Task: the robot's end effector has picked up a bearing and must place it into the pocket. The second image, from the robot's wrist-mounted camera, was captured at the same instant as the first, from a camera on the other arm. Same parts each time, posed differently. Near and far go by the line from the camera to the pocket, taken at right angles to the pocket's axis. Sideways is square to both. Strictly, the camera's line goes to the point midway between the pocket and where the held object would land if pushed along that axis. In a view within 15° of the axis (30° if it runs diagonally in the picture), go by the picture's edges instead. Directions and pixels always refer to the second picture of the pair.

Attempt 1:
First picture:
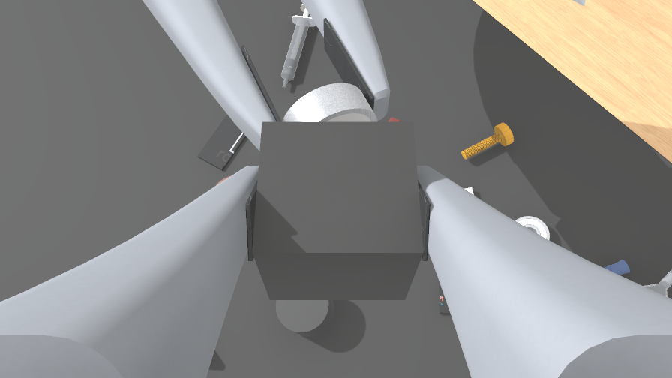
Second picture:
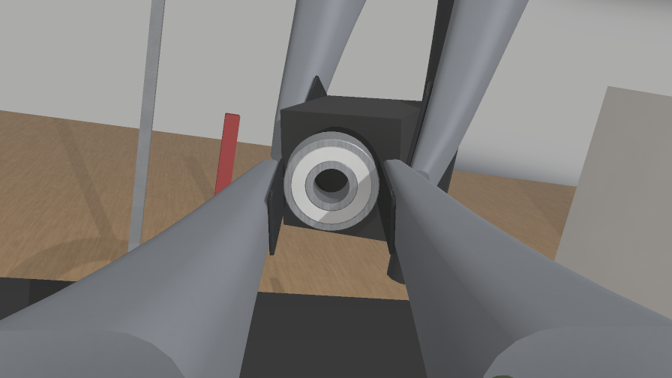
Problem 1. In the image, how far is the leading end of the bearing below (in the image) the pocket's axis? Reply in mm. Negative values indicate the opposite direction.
0.0
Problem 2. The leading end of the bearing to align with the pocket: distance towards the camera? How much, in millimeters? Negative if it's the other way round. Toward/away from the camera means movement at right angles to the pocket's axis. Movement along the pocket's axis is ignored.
0.0
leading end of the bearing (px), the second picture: (331, 176)
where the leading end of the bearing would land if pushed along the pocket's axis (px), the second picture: (338, 171)
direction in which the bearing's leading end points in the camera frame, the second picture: [-0.01, -0.31, 0.95]

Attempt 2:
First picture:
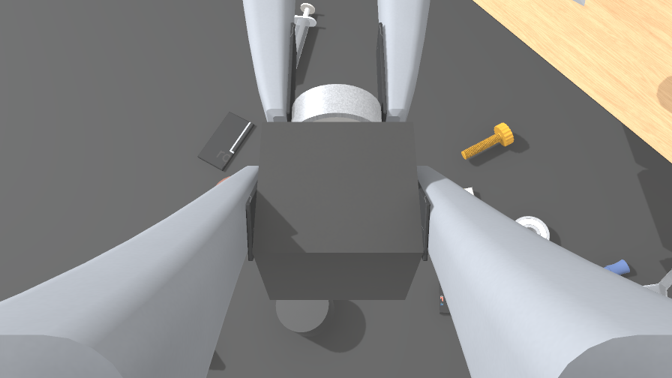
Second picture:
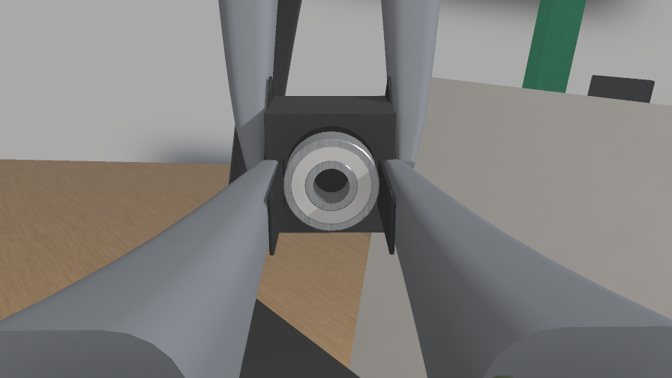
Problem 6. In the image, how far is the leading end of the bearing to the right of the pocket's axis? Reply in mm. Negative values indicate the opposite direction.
0.0
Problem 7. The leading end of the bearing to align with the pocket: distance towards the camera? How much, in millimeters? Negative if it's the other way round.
0.0
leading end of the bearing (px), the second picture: (331, 176)
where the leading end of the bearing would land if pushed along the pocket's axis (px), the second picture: (331, 170)
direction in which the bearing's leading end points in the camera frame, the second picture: [-0.01, -0.31, 0.95]

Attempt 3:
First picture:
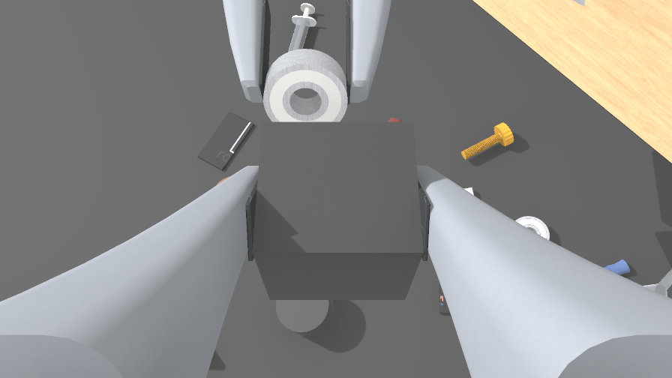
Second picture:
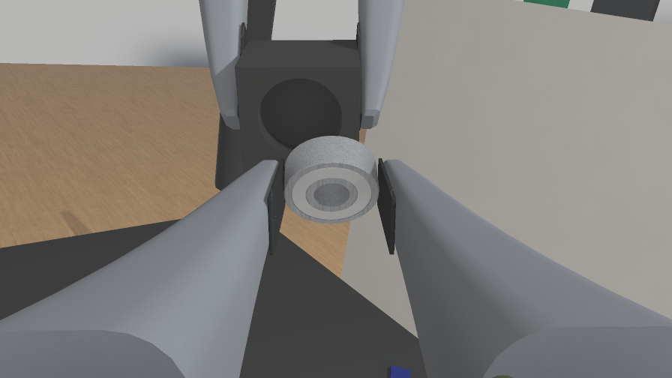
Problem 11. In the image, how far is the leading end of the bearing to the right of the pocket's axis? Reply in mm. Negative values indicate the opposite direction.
+11.5
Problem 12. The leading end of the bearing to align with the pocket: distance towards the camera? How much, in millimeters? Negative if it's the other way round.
+6.4
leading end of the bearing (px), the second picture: (330, 169)
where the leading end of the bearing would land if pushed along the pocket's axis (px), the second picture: (330, 137)
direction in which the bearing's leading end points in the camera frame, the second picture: [-0.03, -0.75, 0.66]

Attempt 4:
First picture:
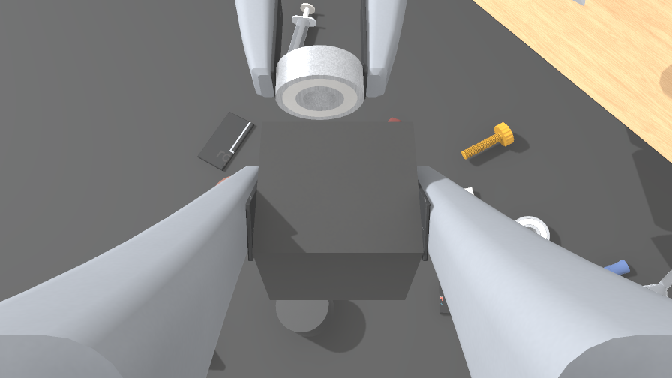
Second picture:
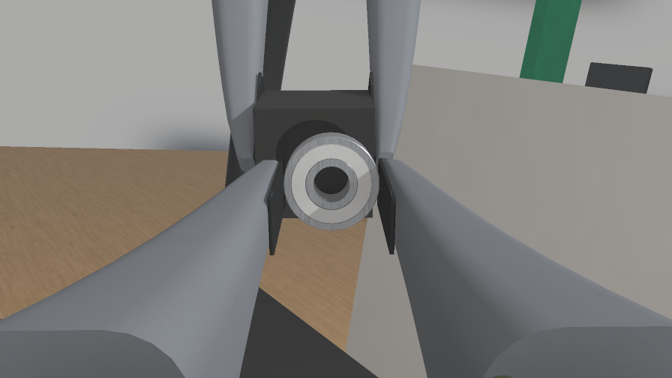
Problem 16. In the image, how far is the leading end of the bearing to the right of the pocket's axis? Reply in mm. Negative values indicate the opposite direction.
+5.7
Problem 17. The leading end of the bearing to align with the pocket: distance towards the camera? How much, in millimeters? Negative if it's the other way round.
-1.0
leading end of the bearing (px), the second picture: (331, 177)
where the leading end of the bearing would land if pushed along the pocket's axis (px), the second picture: (330, 158)
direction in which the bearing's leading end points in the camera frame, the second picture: [-0.03, -0.21, 0.98]

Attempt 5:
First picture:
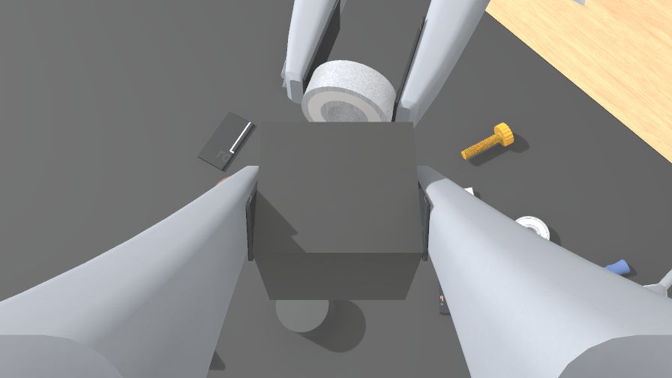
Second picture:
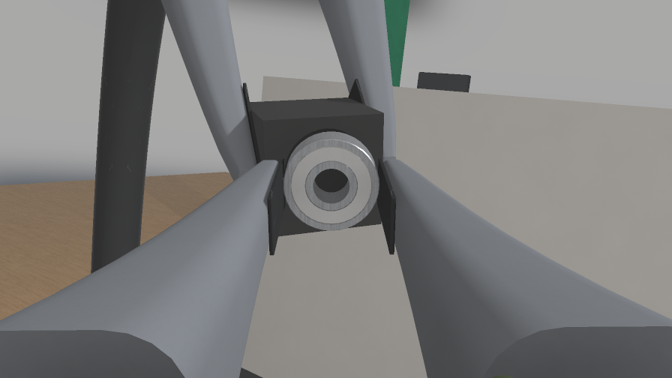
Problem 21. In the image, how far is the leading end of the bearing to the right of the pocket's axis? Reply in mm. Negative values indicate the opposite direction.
-2.6
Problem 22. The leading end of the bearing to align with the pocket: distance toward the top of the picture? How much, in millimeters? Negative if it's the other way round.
-2.3
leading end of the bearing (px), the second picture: (331, 176)
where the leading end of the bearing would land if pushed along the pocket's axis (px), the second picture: (319, 165)
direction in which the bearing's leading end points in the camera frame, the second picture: [-0.01, -0.31, 0.95]
